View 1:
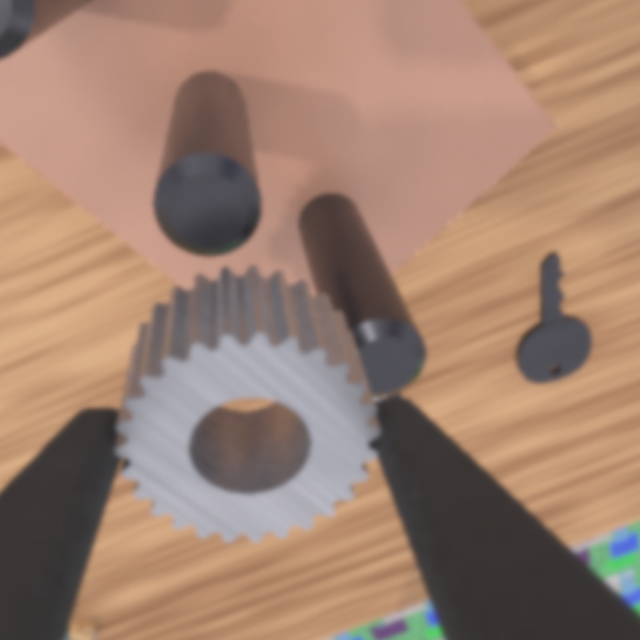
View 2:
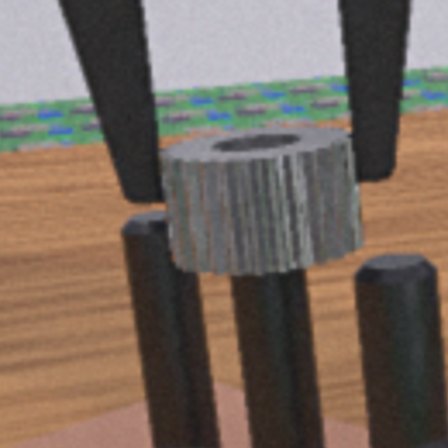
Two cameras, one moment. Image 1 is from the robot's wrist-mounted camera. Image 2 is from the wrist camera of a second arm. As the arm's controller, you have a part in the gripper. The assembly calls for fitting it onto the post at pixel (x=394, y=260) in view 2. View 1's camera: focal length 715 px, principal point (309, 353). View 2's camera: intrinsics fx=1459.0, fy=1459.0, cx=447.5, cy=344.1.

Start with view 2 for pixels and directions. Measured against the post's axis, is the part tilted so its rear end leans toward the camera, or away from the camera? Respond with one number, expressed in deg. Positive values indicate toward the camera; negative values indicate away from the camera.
0
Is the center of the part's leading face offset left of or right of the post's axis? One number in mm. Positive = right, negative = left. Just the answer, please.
-20.0
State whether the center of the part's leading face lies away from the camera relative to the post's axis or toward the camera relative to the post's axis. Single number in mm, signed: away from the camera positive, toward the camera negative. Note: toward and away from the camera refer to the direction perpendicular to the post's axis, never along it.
4.6
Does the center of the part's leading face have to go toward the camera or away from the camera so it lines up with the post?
toward
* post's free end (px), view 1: (383, 366)
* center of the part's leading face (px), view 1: (245, 368)
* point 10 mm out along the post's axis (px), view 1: (398, 405)
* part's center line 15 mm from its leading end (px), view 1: (249, 433)
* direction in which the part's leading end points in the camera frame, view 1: [-0.11, -0.52, 0.85]
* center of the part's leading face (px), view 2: (269, 250)
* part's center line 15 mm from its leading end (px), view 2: (258, 159)
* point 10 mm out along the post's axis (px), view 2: (388, 199)
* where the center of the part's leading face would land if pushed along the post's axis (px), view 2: (271, 265)
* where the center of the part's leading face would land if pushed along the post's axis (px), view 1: (244, 358)
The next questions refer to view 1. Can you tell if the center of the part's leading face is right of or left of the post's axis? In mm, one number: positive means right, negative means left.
-19.4
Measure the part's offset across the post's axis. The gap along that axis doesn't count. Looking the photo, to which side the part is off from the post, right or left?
Left
